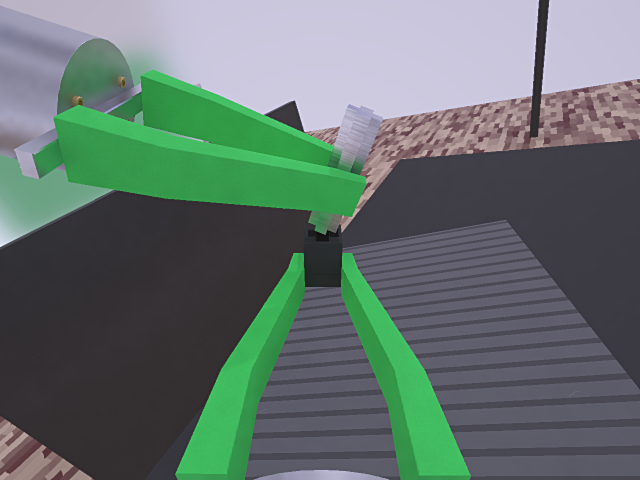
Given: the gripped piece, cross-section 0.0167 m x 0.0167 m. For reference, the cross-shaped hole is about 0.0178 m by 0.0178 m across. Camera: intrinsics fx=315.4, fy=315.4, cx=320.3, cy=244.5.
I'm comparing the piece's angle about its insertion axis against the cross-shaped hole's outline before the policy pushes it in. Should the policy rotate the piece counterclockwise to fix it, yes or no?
Yes.
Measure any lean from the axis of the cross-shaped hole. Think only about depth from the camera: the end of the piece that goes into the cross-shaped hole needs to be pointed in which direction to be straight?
Toward the camera
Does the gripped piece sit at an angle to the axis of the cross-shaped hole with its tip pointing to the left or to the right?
Left
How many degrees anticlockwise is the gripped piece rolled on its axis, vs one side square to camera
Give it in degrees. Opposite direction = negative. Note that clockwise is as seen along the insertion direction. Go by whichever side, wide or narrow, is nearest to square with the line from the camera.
-1
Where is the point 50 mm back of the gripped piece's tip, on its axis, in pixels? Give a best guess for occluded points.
(353, 143)
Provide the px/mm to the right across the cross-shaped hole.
1.7
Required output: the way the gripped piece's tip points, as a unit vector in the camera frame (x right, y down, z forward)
[-0.29, 0.73, 0.62]
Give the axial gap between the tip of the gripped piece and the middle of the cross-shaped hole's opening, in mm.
5.6 mm
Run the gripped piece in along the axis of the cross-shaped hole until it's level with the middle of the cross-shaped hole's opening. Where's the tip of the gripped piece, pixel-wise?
(323, 233)
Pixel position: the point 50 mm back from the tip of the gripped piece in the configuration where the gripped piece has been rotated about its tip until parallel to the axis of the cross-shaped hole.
(323, 135)
